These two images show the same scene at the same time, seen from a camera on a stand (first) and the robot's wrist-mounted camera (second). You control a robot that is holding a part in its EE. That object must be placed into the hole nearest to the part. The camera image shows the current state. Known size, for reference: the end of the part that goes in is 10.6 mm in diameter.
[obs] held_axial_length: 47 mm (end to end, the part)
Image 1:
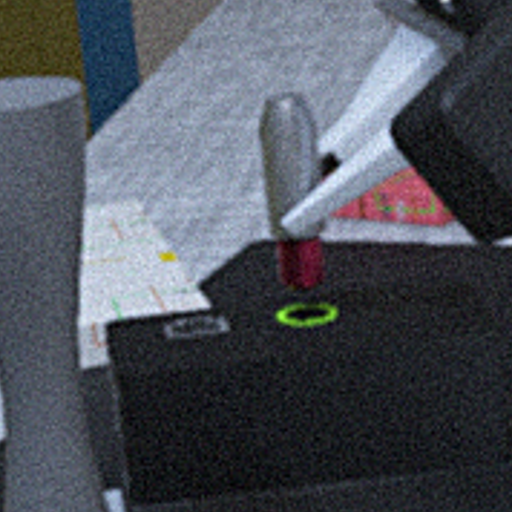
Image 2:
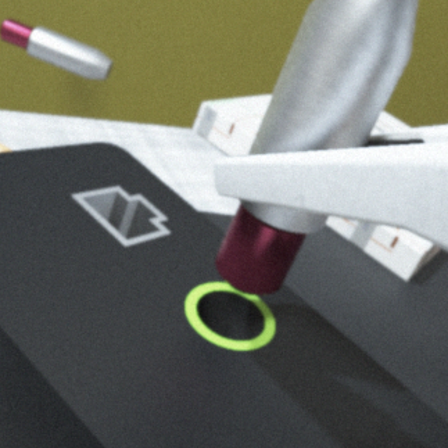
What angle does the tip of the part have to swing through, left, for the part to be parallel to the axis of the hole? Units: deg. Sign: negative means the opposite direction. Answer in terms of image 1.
0

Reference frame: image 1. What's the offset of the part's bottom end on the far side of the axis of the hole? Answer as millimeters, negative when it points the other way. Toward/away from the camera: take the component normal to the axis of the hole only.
0
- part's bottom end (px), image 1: (303, 286)
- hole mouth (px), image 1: (307, 314)
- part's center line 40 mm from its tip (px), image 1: (287, 125)
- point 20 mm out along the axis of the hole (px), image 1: (299, 234)
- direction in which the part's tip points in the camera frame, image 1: [0.13, 0.97, 0.18]
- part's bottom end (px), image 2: (246, 278)
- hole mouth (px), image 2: (231, 314)
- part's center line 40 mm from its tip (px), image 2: (359, 31)
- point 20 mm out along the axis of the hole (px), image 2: (279, 209)
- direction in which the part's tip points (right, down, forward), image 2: [-0.42, 0.83, 0.38]
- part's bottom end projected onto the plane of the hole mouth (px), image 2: (229, 314)
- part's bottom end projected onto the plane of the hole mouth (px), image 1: (306, 314)
